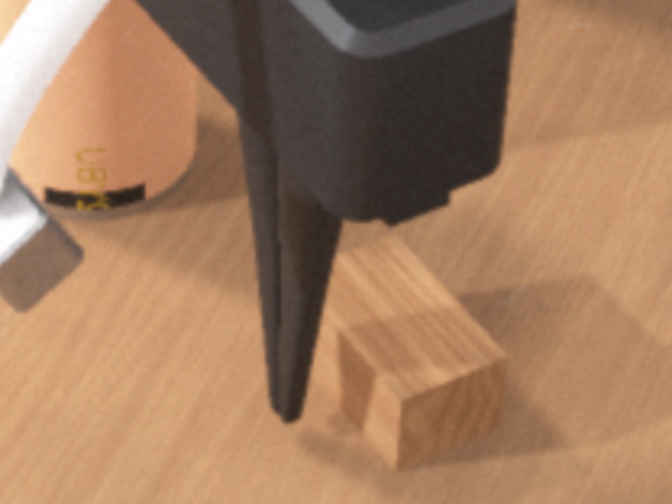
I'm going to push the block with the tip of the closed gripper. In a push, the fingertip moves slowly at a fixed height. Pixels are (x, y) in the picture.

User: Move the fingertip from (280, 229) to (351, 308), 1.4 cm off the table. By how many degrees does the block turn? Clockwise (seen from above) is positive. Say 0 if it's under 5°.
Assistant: 0
